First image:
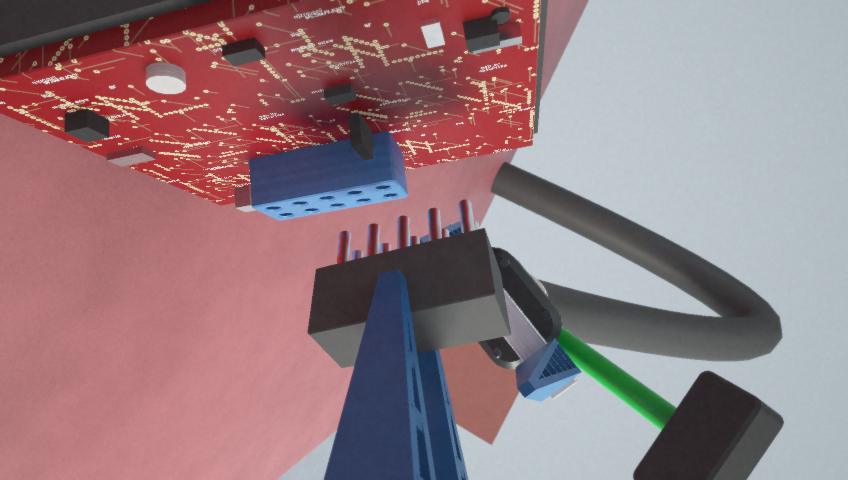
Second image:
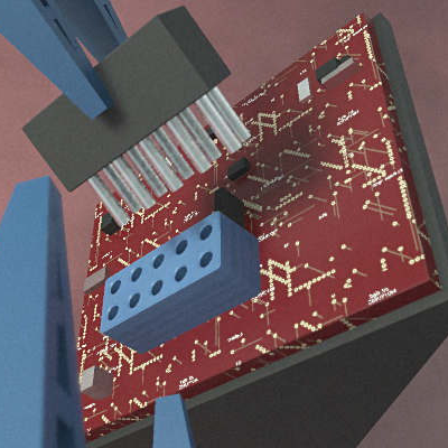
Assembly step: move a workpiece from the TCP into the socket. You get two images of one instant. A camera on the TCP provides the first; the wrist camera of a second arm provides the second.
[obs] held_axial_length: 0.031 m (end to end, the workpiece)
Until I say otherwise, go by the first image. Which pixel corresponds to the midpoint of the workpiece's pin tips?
[408, 230]

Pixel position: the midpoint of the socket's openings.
[332, 202]

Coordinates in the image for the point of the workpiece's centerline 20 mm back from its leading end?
[410, 293]

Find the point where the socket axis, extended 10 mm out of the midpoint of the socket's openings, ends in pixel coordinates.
[335, 236]

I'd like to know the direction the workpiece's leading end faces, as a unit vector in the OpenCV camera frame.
[-0.04, -0.75, 0.66]

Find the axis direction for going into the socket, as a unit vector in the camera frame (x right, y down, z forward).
[-0.13, -0.97, 0.20]

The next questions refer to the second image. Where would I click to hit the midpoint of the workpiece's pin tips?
[183, 182]

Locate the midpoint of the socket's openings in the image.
[156, 273]

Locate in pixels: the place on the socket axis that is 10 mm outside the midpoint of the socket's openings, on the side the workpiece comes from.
[125, 254]

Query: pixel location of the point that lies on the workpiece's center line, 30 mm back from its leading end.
[103, 71]

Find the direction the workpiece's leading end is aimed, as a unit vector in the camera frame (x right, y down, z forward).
[0.59, 0.80, 0.10]

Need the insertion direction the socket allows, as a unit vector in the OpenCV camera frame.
[0.73, 0.48, 0.48]

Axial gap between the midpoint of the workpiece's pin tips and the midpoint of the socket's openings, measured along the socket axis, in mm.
13.2 mm

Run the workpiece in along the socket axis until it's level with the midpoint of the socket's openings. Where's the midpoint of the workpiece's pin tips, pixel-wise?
[223, 211]

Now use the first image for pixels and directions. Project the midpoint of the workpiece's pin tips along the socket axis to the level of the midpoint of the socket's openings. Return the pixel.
[402, 181]

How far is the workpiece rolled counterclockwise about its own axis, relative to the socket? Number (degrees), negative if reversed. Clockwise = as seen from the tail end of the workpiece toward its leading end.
5

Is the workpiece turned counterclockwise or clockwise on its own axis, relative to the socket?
Counterclockwise

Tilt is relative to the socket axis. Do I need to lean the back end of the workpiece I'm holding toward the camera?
No.

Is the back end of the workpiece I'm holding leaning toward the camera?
Yes.

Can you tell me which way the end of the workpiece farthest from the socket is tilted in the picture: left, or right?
Left

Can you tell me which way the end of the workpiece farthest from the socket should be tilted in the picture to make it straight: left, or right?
Right

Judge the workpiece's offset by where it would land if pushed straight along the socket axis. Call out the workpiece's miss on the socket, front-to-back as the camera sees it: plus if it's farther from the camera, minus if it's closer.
-12.3 mm

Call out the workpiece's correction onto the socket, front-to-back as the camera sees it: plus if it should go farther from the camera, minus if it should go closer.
+12.3 mm

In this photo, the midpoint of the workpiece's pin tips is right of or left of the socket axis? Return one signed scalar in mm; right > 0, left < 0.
19.5
